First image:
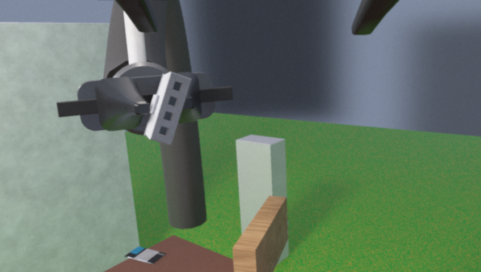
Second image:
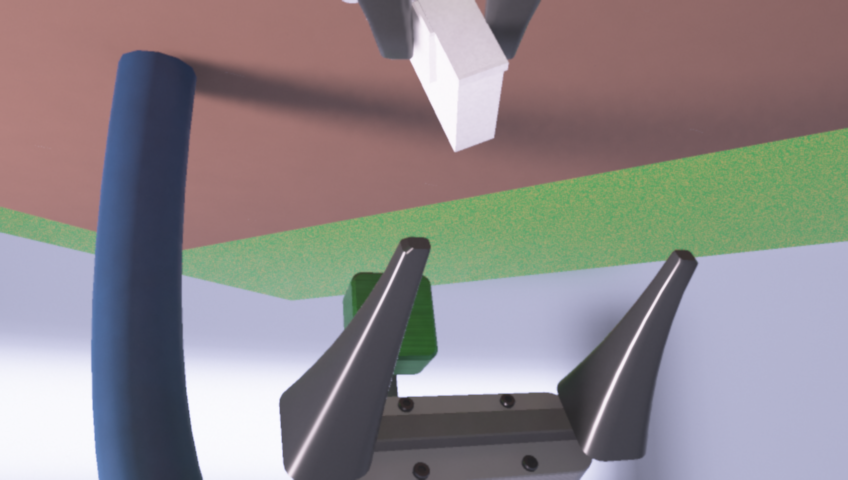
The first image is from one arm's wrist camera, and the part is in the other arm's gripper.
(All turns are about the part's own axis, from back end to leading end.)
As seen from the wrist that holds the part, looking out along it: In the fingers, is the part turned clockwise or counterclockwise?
counterclockwise
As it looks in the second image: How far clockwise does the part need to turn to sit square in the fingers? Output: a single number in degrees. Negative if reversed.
+24
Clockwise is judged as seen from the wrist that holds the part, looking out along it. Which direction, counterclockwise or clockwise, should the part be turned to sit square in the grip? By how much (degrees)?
24° clockwise
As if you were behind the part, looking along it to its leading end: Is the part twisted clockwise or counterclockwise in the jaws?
counterclockwise
